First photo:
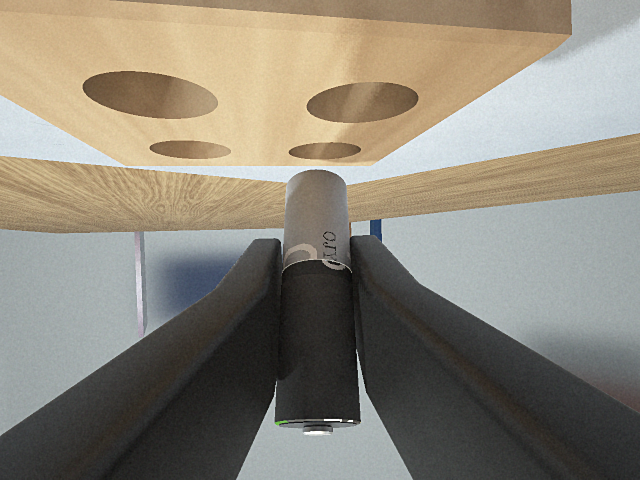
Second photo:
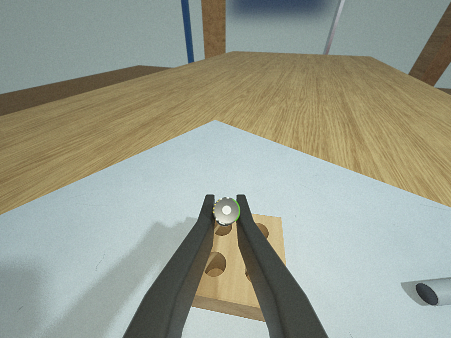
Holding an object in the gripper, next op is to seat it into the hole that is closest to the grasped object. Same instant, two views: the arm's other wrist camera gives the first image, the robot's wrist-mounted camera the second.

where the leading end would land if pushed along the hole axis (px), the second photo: [224, 223]
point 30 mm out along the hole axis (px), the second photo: [221, 202]
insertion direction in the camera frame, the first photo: [-0.03, -1.00, -0.01]
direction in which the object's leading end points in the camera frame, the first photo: [-0.01, -0.86, 0.51]
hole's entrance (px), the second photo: [221, 226]
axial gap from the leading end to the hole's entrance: 7.9 mm
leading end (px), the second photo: [224, 217]
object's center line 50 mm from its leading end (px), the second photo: [226, 210]
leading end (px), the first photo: [316, 188]
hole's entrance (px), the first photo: [324, 151]

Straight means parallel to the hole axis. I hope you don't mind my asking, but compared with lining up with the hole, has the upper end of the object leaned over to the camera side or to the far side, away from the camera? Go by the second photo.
Camera side

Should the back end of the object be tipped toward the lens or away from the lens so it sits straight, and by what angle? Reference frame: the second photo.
Away from the lens, 32°
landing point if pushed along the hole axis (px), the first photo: [315, 155]
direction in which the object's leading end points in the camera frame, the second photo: [-0.03, 0.33, 0.94]

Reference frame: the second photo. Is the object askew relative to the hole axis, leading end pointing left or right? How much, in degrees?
left, 1°
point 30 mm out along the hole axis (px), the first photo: [329, 283]

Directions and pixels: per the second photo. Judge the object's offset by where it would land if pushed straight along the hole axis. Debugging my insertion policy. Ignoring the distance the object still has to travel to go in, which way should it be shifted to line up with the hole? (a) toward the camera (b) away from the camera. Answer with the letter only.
a

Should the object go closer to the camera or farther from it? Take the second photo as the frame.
Closer

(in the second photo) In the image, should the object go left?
Yes
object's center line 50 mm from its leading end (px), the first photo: [317, 425]
